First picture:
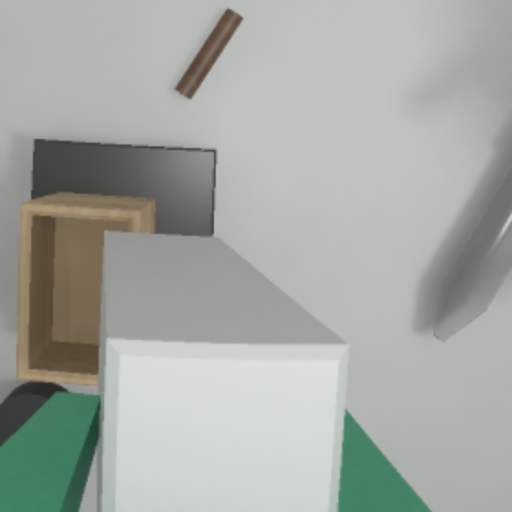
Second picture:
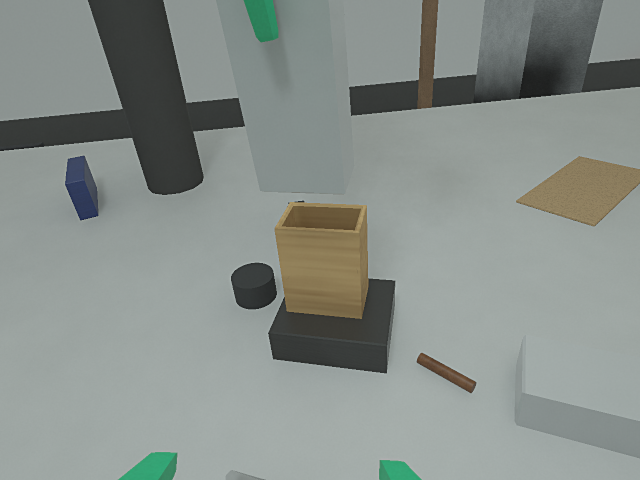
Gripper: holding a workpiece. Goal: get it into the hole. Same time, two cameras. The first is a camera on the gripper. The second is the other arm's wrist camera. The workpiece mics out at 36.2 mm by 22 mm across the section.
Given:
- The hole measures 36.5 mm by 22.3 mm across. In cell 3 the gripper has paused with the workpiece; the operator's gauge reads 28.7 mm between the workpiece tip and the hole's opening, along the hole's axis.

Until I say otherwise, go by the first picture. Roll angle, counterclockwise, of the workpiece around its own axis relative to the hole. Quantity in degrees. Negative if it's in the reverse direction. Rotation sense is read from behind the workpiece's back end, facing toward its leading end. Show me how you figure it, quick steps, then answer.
Across its leading end, its midline runs from [106, 321] to [207, 326]
Matched to the hole, that would run from [106, 322] to [207, 325]
So it's rolled about 1° clockwise
So: -1
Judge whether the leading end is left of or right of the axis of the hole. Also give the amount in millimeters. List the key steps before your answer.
Leading end at [156, 324], hole at [76, 297]
Gap along the axis ≈ 28.7 mm
Pushed straight in, it lands at [164, 300]
Its miss has a component of 88.3 px right
Scale that way ≈ 4.4 px/mm
Offset = 88.3 / 4.4 = 20.1 mm
So: Right, 20.1 mm
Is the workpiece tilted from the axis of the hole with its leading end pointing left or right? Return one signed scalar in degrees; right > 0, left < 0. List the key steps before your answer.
Leading end at [156, 324]
50 mm back along its center line: [178, 395]
If it were straight, that would be at [135, 390]
The difference has a component of 43.3 px right
At about 7.13 px/mm, that's 43.3 / 7.13 = 6.1 mm
Its back end leans asin(6.1 / 50) = 7° that way, so its leading end points left
So: -7
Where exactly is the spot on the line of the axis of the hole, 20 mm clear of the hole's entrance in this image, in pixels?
[62, 312]
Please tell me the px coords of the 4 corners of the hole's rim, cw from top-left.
[31, 214], [128, 221], [123, 377], [27, 369]
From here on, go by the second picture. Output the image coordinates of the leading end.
[308, 180]
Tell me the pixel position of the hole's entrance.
[321, 215]
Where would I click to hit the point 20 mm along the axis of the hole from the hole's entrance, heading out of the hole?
[318, 179]
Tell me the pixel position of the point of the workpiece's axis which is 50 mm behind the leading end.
[290, 59]
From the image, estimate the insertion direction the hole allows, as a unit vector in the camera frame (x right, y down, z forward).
[0.07, 0.84, 0.53]
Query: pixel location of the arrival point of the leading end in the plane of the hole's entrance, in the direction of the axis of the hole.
[313, 237]
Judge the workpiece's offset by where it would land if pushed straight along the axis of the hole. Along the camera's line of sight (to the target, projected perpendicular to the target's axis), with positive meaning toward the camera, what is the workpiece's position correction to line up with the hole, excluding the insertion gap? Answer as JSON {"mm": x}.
{"mm": -19.5}
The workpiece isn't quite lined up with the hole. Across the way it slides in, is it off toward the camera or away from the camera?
toward
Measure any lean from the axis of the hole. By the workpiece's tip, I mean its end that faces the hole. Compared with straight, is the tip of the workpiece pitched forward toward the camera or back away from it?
The tip is pitched back away from the camera.
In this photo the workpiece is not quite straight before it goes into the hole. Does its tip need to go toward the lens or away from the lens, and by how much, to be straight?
Toward the lens, 7°
